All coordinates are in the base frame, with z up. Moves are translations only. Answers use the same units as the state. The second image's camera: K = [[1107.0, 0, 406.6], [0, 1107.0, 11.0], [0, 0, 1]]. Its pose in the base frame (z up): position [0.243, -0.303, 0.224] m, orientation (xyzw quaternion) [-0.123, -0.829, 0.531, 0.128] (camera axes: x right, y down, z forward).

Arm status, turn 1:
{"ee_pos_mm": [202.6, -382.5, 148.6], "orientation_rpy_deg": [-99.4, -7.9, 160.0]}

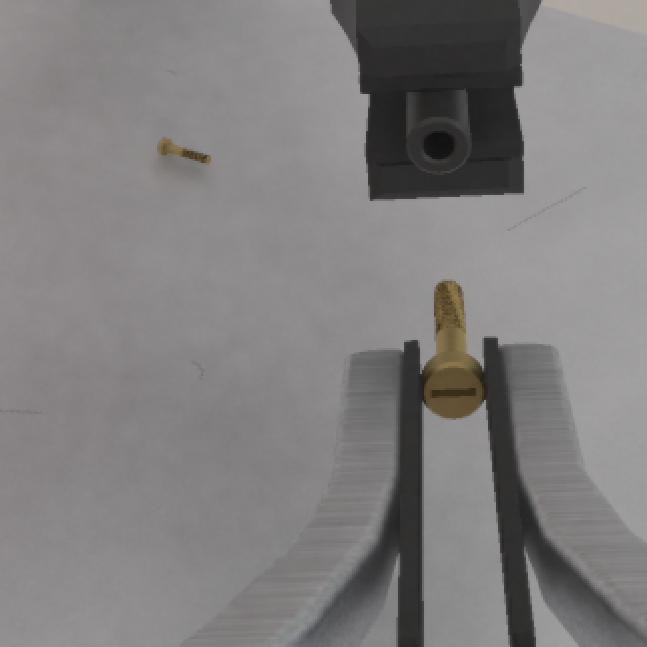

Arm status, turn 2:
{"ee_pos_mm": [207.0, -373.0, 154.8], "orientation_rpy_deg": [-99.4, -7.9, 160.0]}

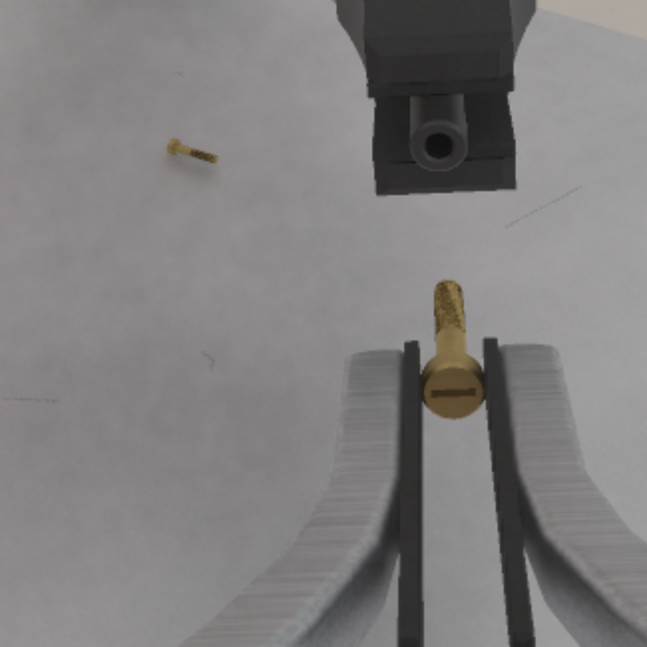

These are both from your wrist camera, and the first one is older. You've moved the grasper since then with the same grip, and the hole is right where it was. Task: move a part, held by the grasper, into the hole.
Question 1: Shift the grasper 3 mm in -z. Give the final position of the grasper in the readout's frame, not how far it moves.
[207.0, -373.0, 151.8]
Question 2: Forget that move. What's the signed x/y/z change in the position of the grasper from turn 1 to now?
[4.4, 9.5, 6.2]
